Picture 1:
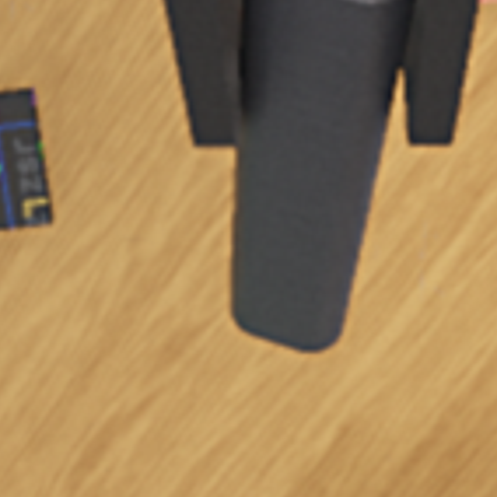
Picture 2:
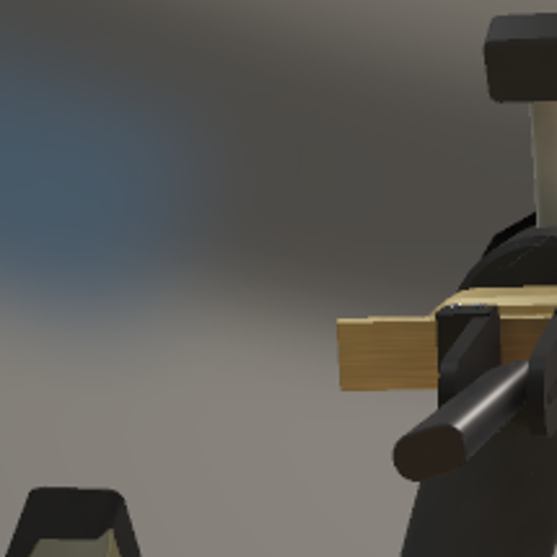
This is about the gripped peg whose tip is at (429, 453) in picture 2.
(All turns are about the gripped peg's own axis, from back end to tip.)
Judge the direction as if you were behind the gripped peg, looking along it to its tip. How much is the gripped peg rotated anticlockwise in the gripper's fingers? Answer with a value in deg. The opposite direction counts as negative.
-19

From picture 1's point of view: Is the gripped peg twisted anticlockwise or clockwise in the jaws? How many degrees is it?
Clockwise, 19°

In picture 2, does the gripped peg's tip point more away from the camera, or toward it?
Toward
